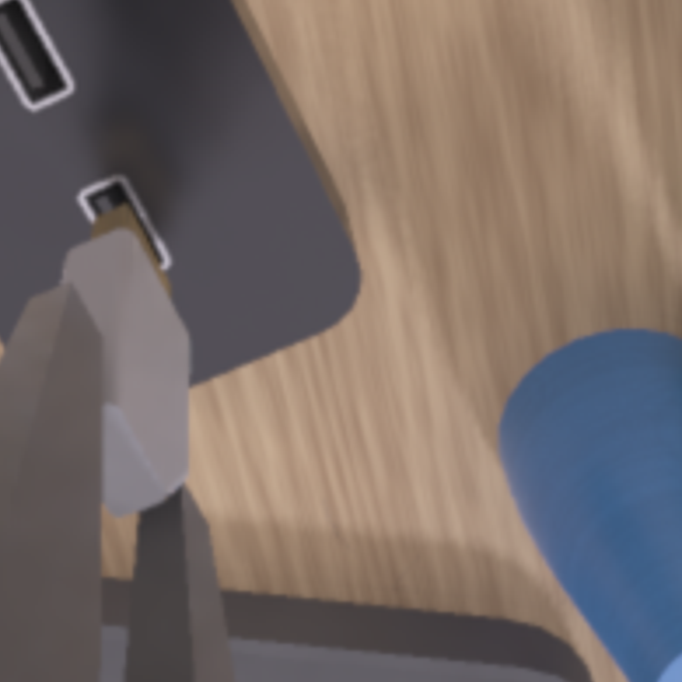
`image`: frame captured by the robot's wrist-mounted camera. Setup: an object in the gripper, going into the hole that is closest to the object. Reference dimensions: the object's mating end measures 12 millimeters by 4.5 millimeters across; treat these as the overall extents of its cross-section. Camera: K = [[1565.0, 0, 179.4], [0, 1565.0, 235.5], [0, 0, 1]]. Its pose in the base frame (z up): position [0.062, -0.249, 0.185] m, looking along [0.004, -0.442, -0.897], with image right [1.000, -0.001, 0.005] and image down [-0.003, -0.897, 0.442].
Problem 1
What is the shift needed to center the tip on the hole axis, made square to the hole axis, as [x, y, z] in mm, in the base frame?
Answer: [-1.1, -0.4, 0.0]
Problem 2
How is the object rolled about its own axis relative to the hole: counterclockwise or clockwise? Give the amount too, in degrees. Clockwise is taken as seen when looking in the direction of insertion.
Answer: Clockwise, 1 deg
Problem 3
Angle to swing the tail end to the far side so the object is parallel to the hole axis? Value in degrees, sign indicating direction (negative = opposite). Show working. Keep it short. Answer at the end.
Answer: Tip at (133, 252)
30 mm back along its center line: (121, 380)
If it were straight, that would be at (126, 388)
The difference has a component of 8.1 px to the near side
At about 8.59 px/mm, that's 8.1 / 8.59 = 0.9 mm
Its tail end leans asin(0.9 / 30) = 2° that way, so its tip points to the far side
Answer: +2
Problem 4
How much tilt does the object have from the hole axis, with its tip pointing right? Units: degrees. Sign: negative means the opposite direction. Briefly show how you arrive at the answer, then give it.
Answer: Tip at (133, 252)
30 mm back along its center line: (121, 380)
If it were straight, that would be at (126, 388)
The difference has a component of 5.2 px left
At about 10.06 px/mm, that's 5.2 / 10.06 = 0.5 mm
Its tail end leans asin(0.5 / 30) = 1° that way, so its tip points right
Answer: +1
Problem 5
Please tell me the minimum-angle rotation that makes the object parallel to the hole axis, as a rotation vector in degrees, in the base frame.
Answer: [2, 1, 0]
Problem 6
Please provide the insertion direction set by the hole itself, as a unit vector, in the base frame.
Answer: [0.00, 0.00, -1.00]
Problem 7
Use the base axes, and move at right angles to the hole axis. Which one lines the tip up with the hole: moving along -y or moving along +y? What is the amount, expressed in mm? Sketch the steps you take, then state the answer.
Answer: Move right ≈ -1.1 mm, along [1.00, -0.06, 0.00]
Move to the far side ≈ 0.5 mm, along [-0.06, -1.00, 0.00]
y: -1.1 × -0.06 + 0.5 × -1.0 = -0.4 mm
Answer: -y, 0.4 mm
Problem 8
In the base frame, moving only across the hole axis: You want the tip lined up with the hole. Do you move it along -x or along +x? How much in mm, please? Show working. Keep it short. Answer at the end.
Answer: Move right ≈ -1.1 mm, along [1.00, -0.06, 0.00]
Move to the far side ≈ 0.5 mm, along [-0.06, -1.00, 0.00]
x: -1.1 × 1.0 + 0.5 × -0.06 = -1.1 mm
Answer: -x, 1.1 mm
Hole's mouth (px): (125, 229)
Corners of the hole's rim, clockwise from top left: (82, 195), (120, 178), (166, 263), (129, 279)
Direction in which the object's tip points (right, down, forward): [0.01, -0.41, 0.91]
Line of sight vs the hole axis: 26 deg
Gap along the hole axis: 7.0 mm
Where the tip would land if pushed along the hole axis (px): (134, 226)
